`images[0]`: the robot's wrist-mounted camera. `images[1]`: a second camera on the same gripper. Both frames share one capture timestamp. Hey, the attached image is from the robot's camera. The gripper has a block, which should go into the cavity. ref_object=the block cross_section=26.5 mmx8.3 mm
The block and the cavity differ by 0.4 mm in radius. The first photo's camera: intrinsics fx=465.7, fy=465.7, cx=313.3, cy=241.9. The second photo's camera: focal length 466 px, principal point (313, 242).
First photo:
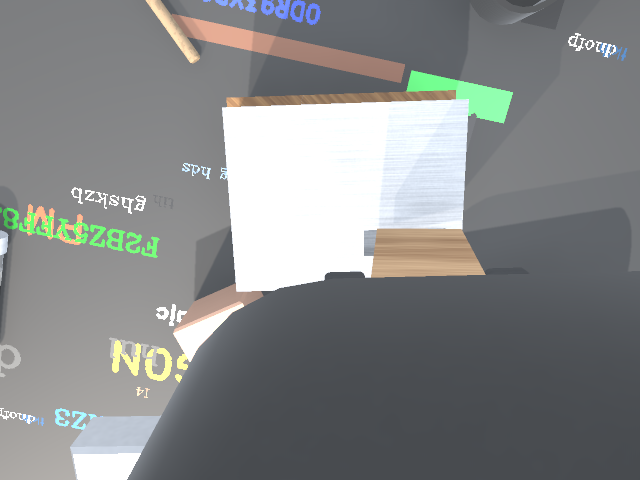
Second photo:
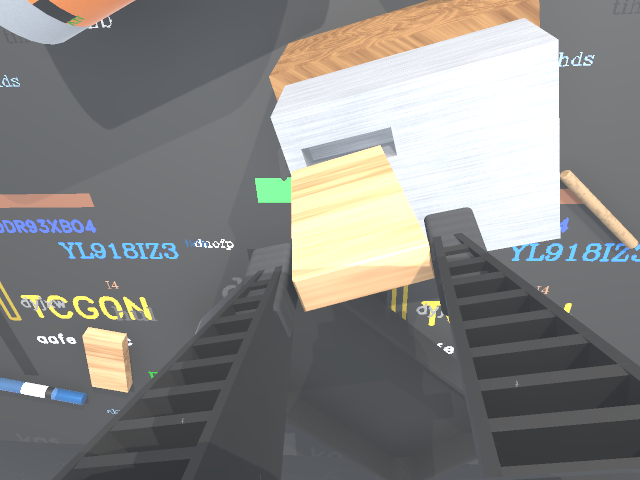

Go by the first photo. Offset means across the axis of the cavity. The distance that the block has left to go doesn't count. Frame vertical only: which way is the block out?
Toward the top

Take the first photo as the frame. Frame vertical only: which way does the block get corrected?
Toward the bottom

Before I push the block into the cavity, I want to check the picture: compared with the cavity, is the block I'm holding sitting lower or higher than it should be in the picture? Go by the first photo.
higher

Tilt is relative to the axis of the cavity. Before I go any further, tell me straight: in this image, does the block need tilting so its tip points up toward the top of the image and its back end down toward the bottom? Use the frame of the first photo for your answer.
No

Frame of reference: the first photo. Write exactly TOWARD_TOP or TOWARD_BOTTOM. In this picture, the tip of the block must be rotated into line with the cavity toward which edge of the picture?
TOWARD_BOTTOM

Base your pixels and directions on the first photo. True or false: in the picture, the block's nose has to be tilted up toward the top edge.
False

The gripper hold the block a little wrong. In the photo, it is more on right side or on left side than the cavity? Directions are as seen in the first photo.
Right side

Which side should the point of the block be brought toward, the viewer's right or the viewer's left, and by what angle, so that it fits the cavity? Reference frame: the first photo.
The viewer's left, 8°

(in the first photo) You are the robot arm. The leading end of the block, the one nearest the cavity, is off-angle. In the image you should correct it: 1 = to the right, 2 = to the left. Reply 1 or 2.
2
